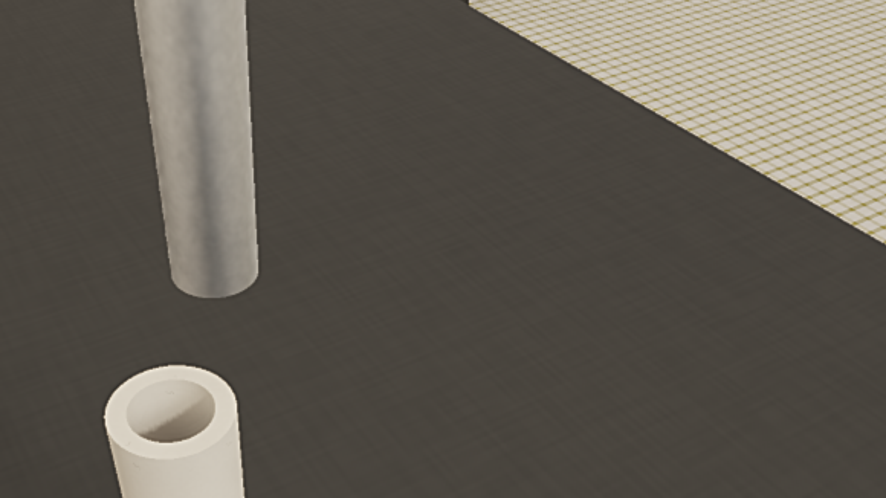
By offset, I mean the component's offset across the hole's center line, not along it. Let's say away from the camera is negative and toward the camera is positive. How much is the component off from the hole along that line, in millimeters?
+3.8 mm
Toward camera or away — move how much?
3.8 mm away from the camera.
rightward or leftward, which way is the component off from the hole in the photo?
rightward
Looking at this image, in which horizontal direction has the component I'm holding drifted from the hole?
To the right.
